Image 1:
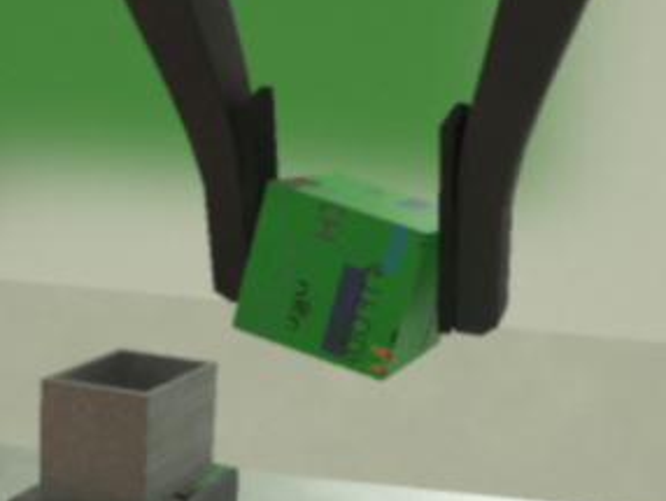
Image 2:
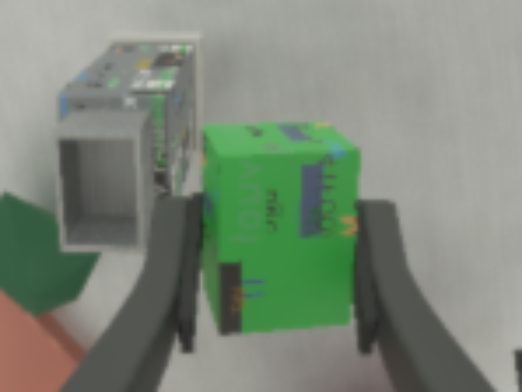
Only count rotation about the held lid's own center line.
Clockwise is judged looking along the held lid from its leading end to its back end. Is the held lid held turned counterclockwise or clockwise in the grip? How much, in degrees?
0°
